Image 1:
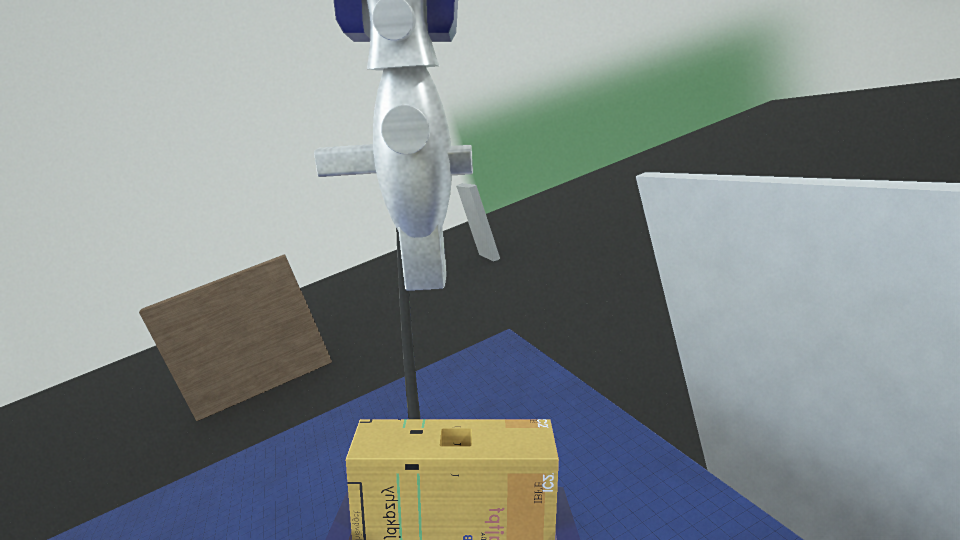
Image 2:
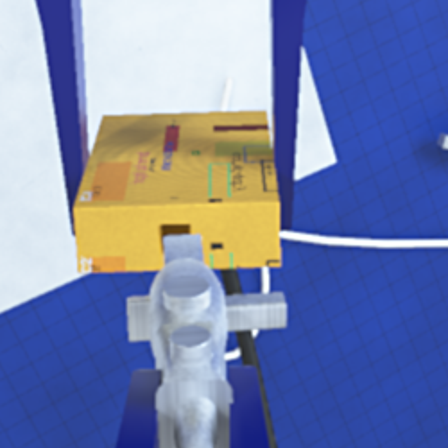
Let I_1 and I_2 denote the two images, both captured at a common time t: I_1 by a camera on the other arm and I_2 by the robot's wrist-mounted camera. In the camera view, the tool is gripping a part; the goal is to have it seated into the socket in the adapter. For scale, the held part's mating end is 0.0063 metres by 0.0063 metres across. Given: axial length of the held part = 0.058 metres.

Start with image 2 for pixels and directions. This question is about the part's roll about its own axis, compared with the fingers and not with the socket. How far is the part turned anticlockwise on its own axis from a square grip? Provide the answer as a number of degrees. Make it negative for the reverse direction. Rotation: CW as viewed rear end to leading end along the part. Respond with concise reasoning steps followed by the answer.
Across its leading end, its midline runs from [163, 252] to [201, 250]
Square in the fingers, that would run from [163, 252] to [201, 250]
So it's rolled about 0°
Answer: 0
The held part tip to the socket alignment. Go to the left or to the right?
left
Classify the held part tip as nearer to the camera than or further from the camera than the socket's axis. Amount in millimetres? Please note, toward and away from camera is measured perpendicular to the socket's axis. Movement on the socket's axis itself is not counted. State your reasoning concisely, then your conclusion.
Image 2: leading end at [182, 251], socket at [175, 238]
Image 1: leading end at [426, 283], socket at [456, 437]
Let g be the gap along the axis, d the offset away from image 2's camera, and s the offset to the right in image 2
s ≈ 1.6 mm
In image 2 it looks 2.0 mm out along the axis: 0.45 g + 0.89 d - 0.01 s = 2.0
In image 1 it looks 24.2 mm out along the axis: 0.83 g + 0.54 d + 0.09 s = 24.2
Solving: g = 41.0 mm, d = -18.5 mm
Answer: 18.5 mm nearer
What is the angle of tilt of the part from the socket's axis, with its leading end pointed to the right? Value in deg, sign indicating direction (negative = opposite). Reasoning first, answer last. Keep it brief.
Leading end at [182, 251]
50 mm back along its center line: [196, 444]
If it were straight, that would be at [169, 446]
The difference has a component of 27.2 px to the right
At about 8.24 px/mm, that's 27.2 / 8.24 = 3.3 mm
Its rear end leans asin(3.3 / 50) = 4° that way, so its leading end points to the left
Answer: -4
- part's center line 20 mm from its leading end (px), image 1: [414, 159]
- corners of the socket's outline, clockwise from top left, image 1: [441, 428], [472, 428], [471, 446], [439, 446]
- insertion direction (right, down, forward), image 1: [0.00, 0.95, 0.30]
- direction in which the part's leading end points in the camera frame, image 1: [0.07, 0.95, 0.30]
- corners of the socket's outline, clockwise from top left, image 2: [158, 224], [190, 223], [191, 252], [159, 253]
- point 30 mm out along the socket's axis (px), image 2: [168, 315]
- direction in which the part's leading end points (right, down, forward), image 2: [-0.08, -0.22, 0.97]
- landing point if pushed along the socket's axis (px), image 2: [189, 157]
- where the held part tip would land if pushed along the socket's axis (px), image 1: [432, 493]
